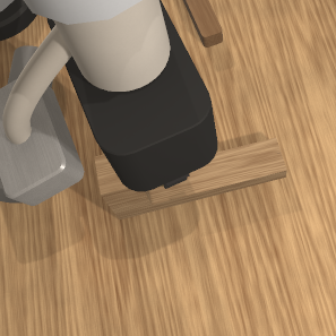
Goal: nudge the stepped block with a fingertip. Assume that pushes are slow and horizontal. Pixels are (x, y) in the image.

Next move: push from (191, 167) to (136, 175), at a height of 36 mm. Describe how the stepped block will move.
It slides along with almost no turn.
